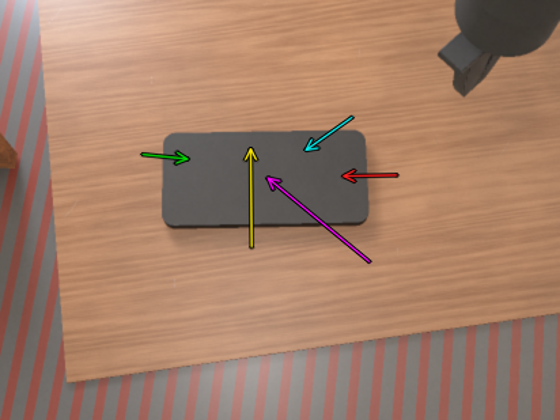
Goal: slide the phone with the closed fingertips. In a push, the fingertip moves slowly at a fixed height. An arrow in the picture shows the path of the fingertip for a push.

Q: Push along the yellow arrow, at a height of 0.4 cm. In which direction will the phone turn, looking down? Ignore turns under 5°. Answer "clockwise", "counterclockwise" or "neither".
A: clockwise
